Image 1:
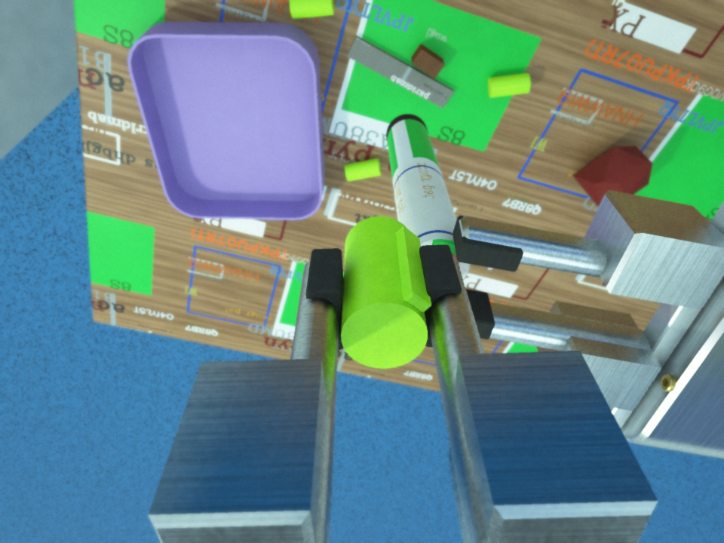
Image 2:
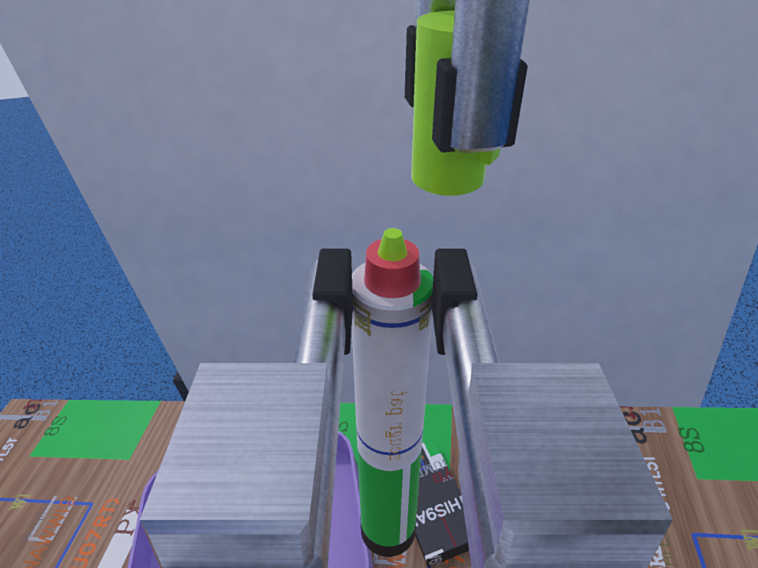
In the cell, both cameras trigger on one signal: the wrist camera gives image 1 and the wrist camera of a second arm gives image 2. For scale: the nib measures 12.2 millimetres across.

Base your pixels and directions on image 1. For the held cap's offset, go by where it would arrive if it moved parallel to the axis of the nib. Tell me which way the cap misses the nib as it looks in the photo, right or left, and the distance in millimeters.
Left, 14 millimeters
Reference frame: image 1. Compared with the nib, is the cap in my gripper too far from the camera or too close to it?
It's too close to the camera.
